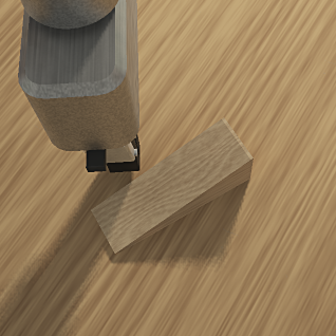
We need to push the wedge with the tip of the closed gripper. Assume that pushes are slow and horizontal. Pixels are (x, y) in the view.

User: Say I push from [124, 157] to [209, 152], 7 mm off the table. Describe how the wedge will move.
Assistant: It slides, and turns clockwise by about 15° (seen from above).
